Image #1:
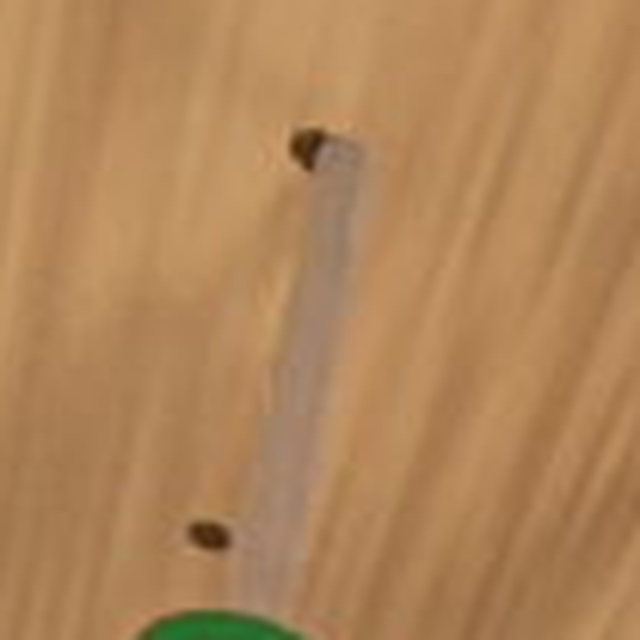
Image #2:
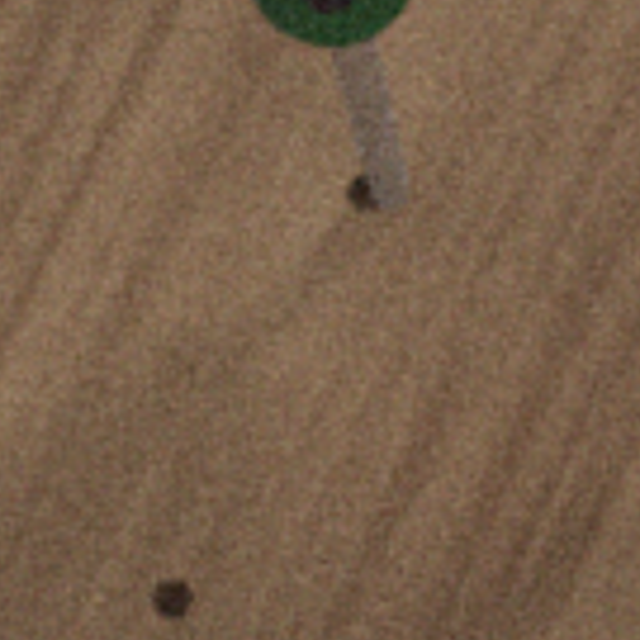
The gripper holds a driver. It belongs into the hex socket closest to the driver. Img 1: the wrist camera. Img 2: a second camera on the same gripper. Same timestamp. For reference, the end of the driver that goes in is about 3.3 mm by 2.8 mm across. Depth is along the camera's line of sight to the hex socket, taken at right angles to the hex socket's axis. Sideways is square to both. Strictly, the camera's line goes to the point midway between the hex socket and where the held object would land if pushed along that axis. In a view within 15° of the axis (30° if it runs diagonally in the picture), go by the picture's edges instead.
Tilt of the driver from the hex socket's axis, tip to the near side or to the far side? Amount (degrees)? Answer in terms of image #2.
1° to the far side
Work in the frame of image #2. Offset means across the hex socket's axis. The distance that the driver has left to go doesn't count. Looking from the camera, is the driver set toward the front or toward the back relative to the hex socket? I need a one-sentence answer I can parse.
It is set toward the front.
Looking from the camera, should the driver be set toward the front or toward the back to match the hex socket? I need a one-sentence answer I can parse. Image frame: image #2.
It should be set toward the back.
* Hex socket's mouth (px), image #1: (315, 151)
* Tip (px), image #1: (346, 155)
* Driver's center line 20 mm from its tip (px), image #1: (306, 350)
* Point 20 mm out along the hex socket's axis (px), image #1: (267, 345)
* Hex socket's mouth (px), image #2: (366, 192)
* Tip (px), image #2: (391, 192)
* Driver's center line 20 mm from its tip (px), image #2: (370, 110)
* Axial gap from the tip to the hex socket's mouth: 0.2 mm
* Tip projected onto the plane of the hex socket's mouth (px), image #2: (391, 193)
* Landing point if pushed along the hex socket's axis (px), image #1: (346, 153)
